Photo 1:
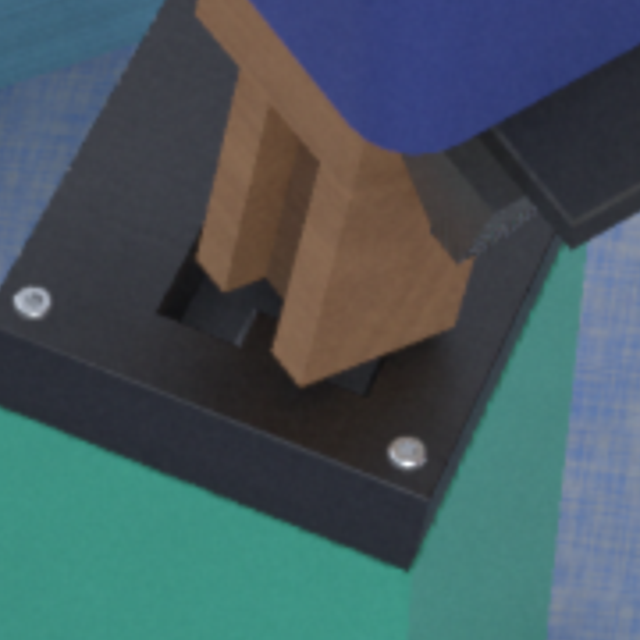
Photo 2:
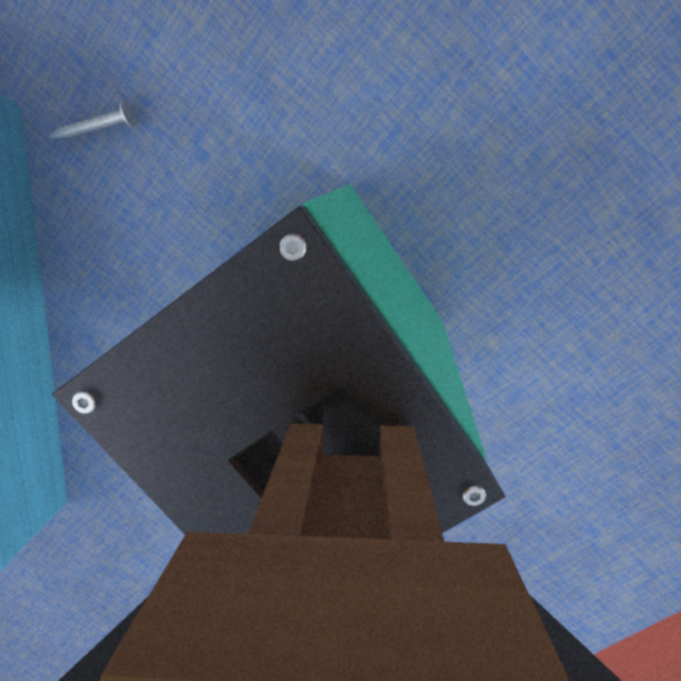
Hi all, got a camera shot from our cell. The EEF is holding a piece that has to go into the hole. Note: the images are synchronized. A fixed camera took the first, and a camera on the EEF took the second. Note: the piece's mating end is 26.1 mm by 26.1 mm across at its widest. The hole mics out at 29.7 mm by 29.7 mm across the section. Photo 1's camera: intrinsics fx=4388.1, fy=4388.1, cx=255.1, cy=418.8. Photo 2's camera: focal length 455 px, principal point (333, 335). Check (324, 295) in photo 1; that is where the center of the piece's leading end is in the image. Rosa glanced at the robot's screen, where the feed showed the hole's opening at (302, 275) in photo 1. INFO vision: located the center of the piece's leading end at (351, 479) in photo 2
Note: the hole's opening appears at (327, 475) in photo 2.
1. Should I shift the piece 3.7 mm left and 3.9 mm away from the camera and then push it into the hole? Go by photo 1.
No. Swing the piece's tail end 5° towards the camera, pivoting on its tip. Twist it 35° counterclockwise, as seen from its tail end. Then make that move, and slide it straight in.
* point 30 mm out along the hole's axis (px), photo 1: (334, 136)
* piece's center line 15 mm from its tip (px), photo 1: (343, 221)
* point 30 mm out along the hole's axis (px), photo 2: (322, 581)
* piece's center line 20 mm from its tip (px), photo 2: (348, 538)
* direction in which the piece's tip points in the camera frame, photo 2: [0.06, -0.21, 0.98]
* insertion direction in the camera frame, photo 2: [0.01, -0.27, 0.96]
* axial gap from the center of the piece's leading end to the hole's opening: 1.6 mm
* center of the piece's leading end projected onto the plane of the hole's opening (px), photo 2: (351, 475)
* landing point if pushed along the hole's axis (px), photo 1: (322, 302)
